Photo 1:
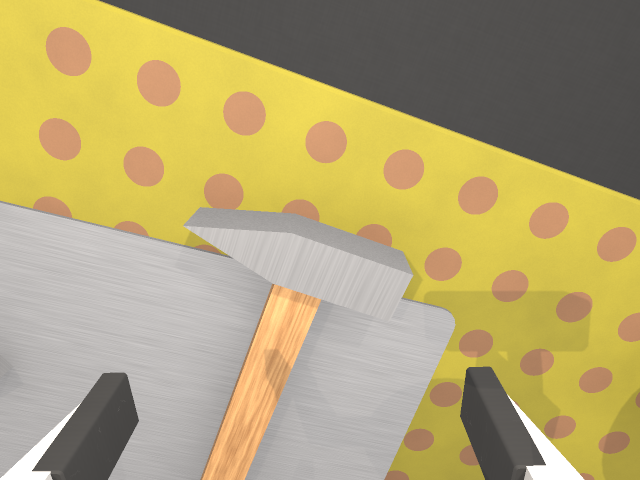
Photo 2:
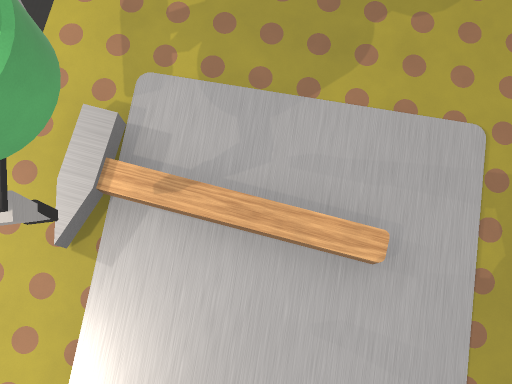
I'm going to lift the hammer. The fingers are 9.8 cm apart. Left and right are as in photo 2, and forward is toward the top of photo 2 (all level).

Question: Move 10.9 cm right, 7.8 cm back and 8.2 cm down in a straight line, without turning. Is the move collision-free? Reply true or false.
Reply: true
